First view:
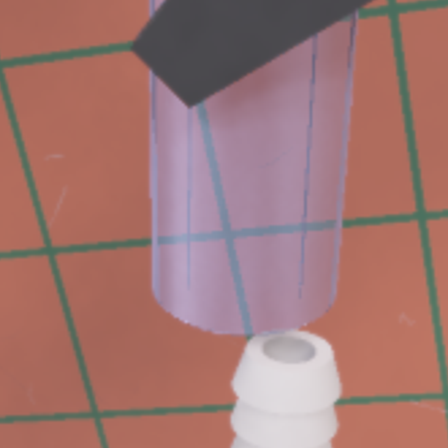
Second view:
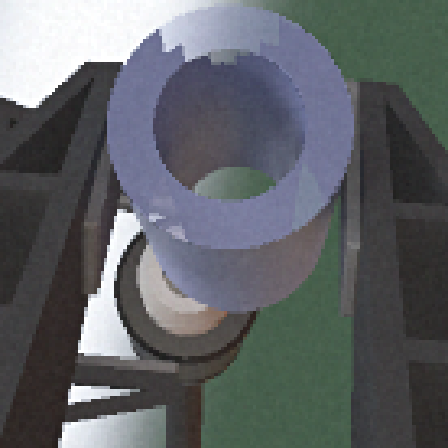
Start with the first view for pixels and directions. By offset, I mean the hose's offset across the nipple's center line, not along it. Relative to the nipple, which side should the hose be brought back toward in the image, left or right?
Right
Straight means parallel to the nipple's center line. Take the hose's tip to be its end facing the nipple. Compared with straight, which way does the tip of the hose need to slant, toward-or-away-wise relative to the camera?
Toward the camera
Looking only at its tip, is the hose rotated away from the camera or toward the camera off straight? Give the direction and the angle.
Away from the camera, 2.7°
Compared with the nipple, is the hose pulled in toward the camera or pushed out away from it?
Pushed out
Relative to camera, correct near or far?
Near
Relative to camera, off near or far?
Far
